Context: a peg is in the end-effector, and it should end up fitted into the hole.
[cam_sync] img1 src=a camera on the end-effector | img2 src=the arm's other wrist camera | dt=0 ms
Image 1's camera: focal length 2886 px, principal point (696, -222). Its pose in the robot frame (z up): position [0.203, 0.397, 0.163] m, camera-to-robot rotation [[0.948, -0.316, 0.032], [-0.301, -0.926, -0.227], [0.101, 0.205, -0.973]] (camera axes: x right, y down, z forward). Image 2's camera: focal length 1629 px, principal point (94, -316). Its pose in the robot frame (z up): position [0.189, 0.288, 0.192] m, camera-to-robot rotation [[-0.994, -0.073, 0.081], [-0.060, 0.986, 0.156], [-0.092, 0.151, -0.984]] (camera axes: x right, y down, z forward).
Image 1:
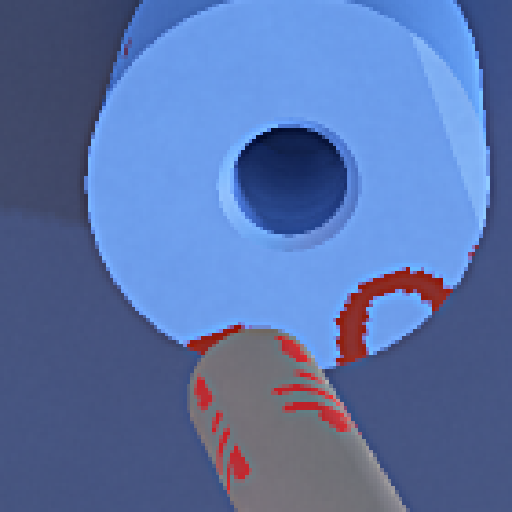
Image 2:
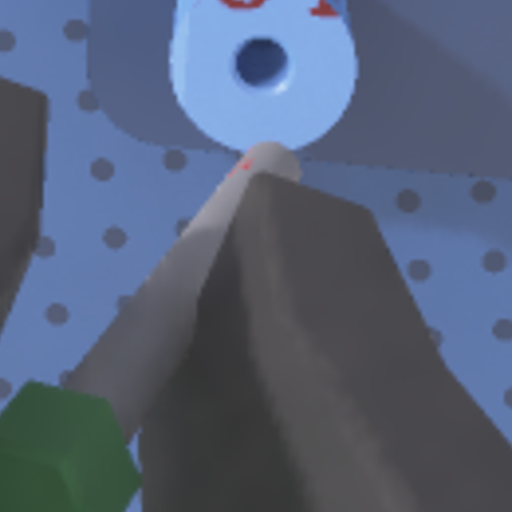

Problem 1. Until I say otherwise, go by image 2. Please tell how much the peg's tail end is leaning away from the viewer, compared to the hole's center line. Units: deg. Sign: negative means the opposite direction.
-7

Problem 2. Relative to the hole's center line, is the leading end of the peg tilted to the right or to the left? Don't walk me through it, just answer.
right

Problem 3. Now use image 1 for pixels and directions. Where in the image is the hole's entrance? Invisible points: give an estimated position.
(289, 185)

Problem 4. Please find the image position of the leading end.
(252, 387)

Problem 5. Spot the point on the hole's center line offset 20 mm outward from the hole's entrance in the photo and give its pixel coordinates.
(271, 349)

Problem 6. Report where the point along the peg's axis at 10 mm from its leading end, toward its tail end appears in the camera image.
(311, 495)

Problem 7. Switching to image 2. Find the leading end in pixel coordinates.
(271, 169)

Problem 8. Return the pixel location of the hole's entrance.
(262, 66)

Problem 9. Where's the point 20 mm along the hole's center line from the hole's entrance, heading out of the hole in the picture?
(264, 148)

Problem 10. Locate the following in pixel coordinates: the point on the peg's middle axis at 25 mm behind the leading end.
(197, 272)

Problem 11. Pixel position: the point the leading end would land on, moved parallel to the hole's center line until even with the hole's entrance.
(268, 68)

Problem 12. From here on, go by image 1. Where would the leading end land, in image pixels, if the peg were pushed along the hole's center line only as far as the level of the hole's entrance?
(276, 185)
